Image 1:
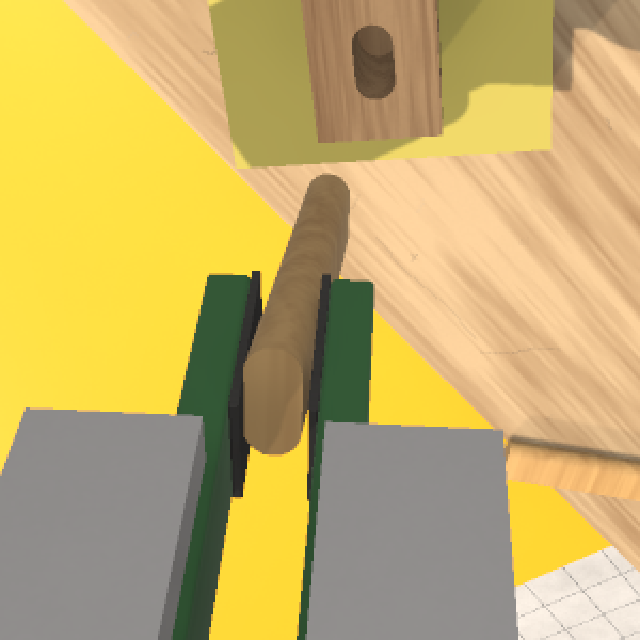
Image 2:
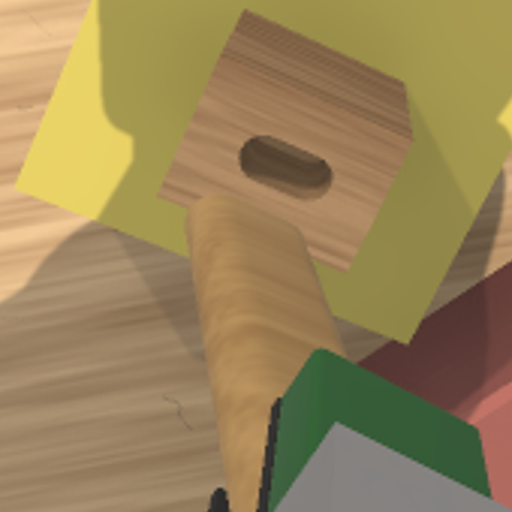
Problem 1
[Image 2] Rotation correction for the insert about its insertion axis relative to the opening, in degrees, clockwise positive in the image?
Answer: -7

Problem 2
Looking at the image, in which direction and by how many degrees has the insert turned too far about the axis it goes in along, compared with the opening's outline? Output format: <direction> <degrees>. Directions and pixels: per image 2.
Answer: clockwise 7

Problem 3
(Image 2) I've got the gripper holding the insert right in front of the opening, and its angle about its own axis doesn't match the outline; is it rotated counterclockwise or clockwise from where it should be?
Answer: It's rotated 7° clockwise from where it should be.

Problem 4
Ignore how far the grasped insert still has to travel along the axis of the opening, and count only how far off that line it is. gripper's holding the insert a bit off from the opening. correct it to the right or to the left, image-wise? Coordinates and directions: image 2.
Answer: to the right

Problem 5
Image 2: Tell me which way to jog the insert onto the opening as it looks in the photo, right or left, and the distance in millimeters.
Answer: Right, 2.5 millimeters

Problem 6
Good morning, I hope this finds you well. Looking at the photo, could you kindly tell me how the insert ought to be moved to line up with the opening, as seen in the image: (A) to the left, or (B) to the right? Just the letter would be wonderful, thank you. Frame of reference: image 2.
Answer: B

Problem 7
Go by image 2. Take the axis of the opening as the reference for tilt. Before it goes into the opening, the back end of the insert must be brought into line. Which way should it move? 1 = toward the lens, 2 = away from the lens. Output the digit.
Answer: 1

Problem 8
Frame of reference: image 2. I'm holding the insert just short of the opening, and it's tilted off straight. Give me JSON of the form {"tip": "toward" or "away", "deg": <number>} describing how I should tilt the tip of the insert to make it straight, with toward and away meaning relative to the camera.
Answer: {"tip": "away", "deg": 2}

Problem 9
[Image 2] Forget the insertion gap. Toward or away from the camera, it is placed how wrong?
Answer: Too much toward the camera

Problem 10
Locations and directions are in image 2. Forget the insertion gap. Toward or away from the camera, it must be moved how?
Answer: Away from the camera

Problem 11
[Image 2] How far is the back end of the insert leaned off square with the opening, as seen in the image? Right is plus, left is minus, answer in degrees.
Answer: 12°

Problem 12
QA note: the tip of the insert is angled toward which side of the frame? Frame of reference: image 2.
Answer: Left

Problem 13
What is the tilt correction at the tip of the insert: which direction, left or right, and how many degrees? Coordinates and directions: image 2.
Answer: Right, 12°
